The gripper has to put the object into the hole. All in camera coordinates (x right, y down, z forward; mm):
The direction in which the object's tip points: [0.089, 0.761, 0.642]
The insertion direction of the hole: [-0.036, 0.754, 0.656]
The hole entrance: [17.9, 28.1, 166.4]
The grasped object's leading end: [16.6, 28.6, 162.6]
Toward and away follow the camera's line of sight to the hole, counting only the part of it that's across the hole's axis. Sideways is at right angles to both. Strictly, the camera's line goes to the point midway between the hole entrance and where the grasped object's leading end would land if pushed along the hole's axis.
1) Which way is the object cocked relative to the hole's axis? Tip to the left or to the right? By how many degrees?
7 degrees right
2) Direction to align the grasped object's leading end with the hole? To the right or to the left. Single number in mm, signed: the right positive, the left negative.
+0.6
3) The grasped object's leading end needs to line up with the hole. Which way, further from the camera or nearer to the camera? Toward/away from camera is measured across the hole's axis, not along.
further
